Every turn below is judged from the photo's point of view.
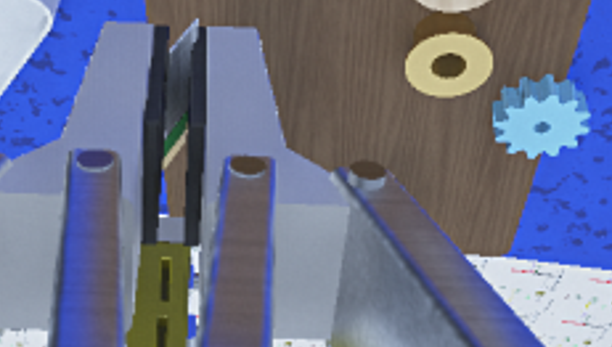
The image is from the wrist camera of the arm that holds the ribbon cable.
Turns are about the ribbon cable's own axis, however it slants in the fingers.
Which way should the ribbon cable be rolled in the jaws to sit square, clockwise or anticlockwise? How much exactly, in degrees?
28.3 degrees anticlockwise
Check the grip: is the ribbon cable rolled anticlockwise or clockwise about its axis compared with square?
clockwise
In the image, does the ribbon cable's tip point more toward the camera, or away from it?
away
